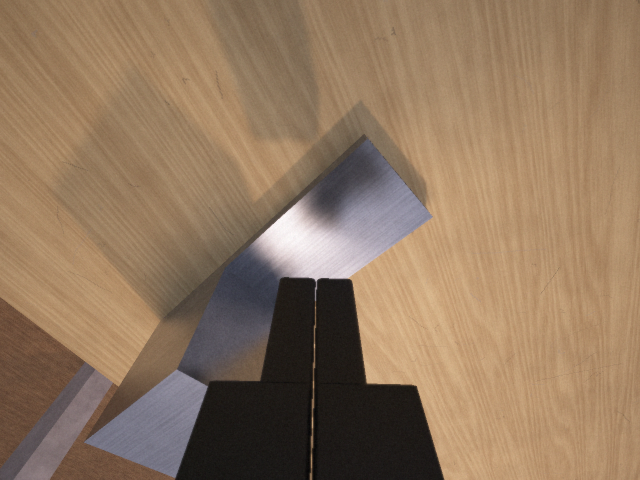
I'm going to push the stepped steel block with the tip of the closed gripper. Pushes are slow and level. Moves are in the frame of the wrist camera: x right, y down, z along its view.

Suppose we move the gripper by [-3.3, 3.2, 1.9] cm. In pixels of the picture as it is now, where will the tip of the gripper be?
[240, 359]

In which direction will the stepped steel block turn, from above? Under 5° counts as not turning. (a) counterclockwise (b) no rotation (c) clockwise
b
